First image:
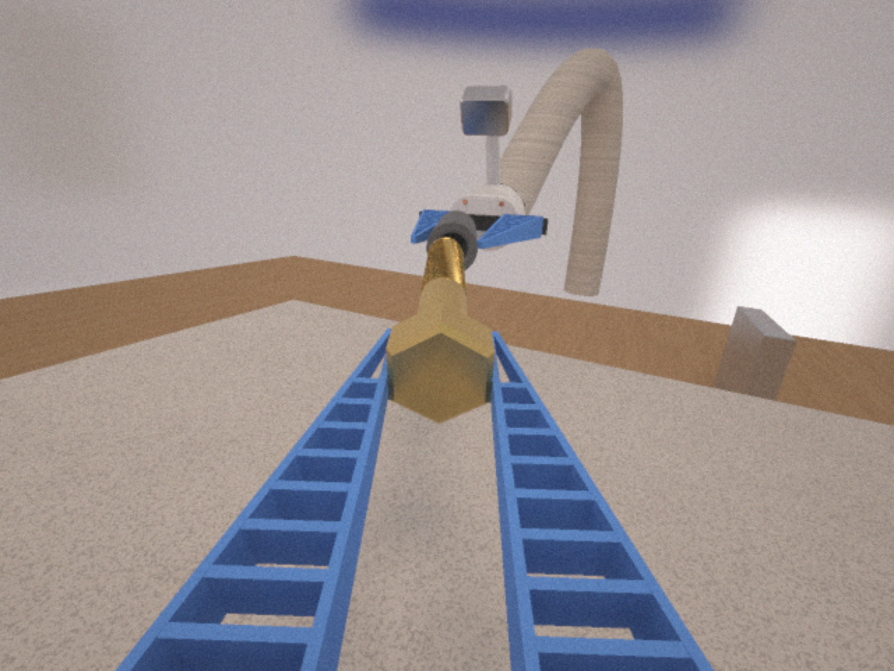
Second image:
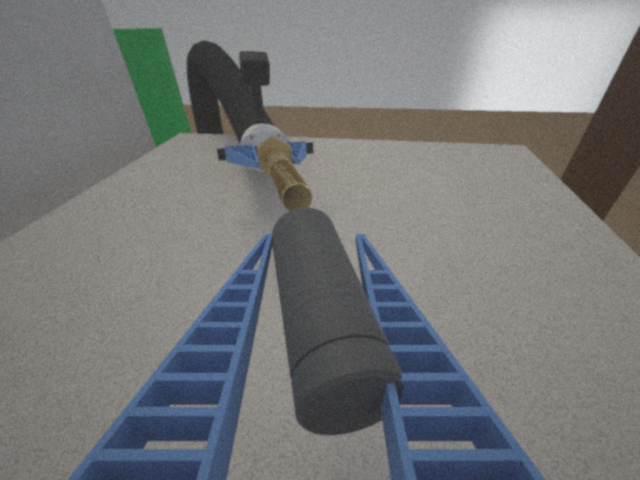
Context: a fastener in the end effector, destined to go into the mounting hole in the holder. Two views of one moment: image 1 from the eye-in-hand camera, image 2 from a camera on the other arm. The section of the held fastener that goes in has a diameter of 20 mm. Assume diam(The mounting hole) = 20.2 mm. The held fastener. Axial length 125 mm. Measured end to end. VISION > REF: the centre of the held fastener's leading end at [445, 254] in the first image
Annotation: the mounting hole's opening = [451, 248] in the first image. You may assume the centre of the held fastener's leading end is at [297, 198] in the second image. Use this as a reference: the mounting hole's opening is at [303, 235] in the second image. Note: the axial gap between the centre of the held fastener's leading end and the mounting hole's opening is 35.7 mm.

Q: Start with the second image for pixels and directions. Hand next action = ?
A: Tilt the fastener's rear end 4° right and 6° towards the camera, pivoting on its tip. Shift the fastener 2.9 mm left and 2.3 mm away from the camera. Then guide it straight in.
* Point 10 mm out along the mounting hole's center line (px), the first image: [451, 251]
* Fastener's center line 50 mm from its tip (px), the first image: [443, 287]
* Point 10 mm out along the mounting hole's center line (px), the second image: [300, 225]
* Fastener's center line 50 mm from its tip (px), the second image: [285, 176]
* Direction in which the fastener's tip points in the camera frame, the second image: [0.25, 0.46, -0.85]
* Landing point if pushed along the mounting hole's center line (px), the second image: [307, 229]
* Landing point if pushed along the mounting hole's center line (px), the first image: [448, 244]
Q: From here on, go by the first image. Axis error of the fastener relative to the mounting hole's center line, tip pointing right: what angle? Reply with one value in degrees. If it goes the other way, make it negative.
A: -2
